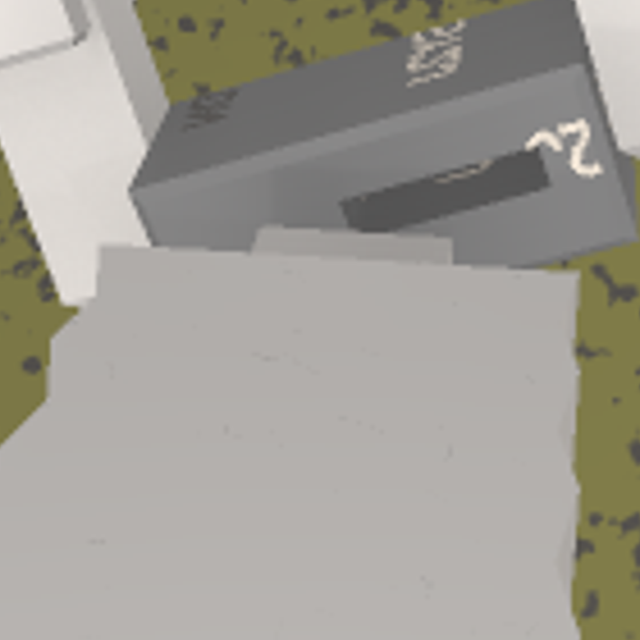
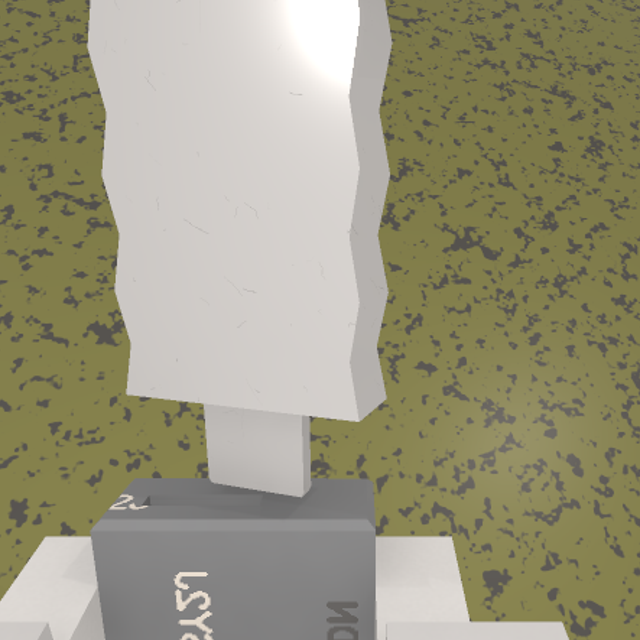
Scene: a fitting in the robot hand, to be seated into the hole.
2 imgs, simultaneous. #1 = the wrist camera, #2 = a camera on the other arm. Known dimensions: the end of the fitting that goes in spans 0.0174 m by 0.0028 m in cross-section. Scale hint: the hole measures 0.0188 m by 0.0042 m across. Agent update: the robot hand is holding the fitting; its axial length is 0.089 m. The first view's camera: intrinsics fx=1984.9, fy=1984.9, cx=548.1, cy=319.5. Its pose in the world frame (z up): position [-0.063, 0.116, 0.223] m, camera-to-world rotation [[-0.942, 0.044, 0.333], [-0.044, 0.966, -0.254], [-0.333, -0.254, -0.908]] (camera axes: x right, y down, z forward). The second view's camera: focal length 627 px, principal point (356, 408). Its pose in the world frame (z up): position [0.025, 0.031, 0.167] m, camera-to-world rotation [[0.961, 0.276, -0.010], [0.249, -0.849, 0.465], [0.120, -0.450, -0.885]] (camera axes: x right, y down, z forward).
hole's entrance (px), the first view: (445, 194)
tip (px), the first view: (356, 245)
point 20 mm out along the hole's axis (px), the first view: (430, 295)
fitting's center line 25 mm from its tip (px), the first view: (325, 381)
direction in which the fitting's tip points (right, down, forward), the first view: [0.01, -0.47, 0.88]
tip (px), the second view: (259, 486)
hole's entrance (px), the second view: (203, 500)
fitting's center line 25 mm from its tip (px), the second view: (252, 336)
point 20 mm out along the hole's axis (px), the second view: (194, 380)
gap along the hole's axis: 2 mm
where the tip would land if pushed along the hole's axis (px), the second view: (259, 495)
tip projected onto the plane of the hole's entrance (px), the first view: (358, 237)
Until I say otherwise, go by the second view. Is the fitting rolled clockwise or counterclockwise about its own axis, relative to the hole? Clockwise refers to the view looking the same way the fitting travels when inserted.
clockwise
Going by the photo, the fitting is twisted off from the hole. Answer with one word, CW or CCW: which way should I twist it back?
CCW
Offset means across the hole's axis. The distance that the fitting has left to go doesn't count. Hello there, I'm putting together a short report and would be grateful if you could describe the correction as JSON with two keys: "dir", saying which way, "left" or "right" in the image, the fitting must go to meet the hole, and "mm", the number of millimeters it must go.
{"dir": "left", "mm": 9}
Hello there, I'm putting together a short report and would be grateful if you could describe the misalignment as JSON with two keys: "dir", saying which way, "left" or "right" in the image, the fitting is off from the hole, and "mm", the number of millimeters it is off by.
{"dir": "right", "mm": 9}
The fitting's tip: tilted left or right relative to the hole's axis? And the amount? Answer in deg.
0.0°
